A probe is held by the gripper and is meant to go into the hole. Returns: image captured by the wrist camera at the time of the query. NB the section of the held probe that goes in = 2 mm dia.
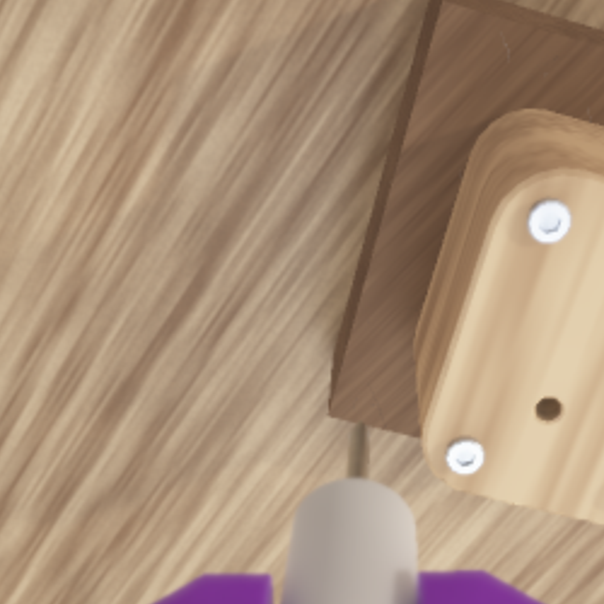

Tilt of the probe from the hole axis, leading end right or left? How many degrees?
1° right
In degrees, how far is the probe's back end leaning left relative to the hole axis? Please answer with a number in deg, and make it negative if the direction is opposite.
1
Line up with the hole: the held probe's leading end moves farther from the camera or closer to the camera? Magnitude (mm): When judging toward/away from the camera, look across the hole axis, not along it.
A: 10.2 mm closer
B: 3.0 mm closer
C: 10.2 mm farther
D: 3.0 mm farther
C
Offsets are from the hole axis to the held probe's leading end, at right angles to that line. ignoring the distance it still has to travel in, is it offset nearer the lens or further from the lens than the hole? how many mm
nearer the lens, 10.2 mm
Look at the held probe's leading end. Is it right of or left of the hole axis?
left
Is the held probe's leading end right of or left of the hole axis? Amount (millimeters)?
19.7 mm left
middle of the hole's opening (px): (548, 410)
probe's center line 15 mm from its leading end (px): (355, 499)
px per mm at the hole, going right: 8.9
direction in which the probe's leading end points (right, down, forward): [0.03, -0.51, 0.86]
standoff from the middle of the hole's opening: 15.7 mm
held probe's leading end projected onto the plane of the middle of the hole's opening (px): (362, 356)
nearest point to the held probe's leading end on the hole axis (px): (569, 479)
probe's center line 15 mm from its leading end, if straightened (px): (358, 500)
